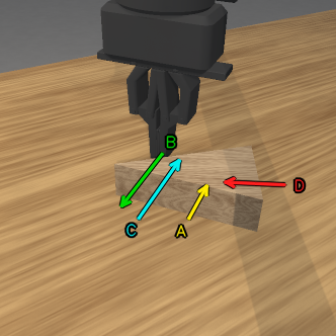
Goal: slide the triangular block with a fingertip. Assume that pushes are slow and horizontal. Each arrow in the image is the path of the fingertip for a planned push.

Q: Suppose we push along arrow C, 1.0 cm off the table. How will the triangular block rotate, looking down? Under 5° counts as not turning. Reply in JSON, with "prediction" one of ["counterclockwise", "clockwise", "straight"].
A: {"prediction": "clockwise"}
